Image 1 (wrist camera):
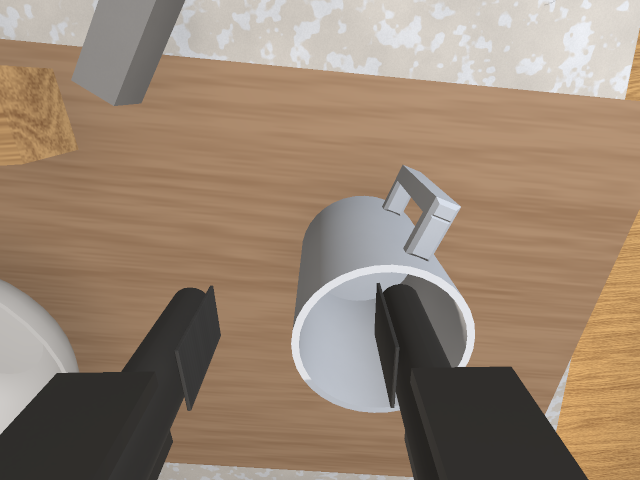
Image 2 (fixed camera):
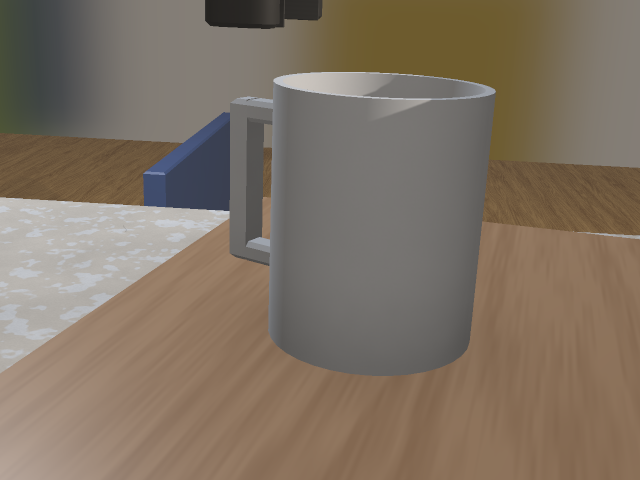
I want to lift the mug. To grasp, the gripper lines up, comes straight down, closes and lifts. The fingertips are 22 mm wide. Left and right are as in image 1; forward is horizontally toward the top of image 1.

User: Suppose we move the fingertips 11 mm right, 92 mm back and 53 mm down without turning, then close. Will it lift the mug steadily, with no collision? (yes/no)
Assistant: no

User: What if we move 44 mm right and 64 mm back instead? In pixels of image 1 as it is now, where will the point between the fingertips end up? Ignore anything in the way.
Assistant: [401, 435]

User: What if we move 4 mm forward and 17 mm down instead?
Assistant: [298, 277]

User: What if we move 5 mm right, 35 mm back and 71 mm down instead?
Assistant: [314, 290]

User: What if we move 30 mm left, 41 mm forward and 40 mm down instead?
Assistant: [228, 172]
